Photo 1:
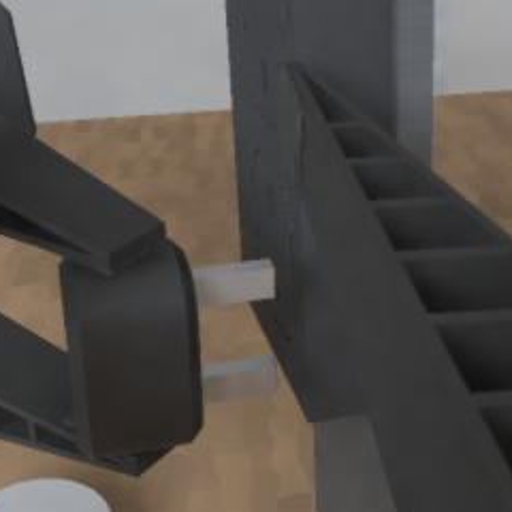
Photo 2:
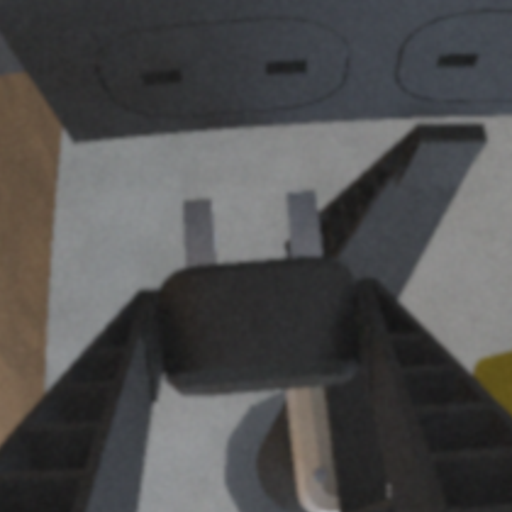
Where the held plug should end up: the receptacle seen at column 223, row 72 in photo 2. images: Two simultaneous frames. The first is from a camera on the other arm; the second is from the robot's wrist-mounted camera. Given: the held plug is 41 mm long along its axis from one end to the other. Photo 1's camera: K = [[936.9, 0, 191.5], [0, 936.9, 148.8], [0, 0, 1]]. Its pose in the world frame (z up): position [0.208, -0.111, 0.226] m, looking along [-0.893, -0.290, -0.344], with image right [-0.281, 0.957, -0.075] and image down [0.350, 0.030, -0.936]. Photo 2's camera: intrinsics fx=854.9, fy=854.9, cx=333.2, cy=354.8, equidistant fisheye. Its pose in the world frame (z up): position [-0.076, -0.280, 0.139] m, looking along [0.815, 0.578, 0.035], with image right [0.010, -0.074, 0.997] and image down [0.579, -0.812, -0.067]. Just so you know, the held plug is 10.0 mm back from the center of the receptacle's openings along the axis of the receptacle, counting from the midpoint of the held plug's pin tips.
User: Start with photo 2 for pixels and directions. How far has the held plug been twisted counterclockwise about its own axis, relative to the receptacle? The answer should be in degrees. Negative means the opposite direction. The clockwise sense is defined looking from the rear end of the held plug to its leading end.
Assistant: -2

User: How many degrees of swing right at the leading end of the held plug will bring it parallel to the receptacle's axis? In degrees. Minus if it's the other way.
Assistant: 1

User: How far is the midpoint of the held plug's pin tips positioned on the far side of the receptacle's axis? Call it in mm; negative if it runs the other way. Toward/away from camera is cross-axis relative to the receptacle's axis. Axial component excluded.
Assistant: 38.6

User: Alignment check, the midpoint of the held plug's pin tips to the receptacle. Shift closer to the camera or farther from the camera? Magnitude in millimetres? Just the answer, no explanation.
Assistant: closer, 38.6 mm

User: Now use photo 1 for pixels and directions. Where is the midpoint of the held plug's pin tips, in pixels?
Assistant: [275, 326]

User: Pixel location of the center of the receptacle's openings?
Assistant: [273, 242]

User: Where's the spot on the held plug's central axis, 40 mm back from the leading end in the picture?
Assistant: [71, 356]

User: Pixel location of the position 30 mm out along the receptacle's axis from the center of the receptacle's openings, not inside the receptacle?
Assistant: [148, 261]

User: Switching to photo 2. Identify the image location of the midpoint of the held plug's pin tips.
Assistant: [249, 197]

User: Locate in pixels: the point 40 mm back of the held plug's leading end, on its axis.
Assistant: [263, 383]

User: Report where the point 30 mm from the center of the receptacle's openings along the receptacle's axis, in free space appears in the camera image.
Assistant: [229, 234]

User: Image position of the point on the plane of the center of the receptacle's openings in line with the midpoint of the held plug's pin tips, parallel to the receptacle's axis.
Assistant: [247, 154]

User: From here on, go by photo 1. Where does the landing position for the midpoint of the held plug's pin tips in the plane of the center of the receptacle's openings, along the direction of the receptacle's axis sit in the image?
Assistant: [323, 318]

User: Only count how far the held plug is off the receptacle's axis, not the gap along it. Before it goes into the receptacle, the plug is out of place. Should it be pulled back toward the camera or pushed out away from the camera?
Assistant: Pushed out

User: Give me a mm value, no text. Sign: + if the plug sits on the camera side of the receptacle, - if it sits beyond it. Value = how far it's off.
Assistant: 34.6
